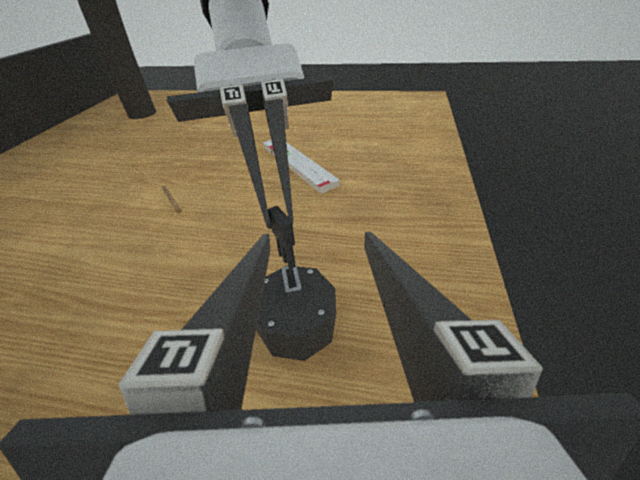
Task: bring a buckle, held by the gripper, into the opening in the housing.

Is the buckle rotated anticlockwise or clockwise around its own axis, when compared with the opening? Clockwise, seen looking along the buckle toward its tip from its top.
anticlockwise

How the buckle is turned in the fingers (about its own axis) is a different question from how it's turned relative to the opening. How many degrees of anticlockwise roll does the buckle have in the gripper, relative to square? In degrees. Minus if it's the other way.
20

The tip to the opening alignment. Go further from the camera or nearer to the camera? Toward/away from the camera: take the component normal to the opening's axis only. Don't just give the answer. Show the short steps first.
Tip at [287, 261], opening at [291, 277]
Gap along the axis ≈ 13.5 mm
Pushed straight in, it lands at [289, 272]
Its miss has a component of 6.2 px further from the camera
Scale that way ≈ 0.91 px/mm
Offset = 6.2 / 0.91 = 6.8 mm
So: nearer

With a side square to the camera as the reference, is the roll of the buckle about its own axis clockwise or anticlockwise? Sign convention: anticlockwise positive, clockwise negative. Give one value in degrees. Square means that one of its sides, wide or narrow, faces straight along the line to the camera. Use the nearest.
21
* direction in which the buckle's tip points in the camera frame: [0.04, 0.72, 0.69]
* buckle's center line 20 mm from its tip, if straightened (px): [283, 243]
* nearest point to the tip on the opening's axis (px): [289, 267]
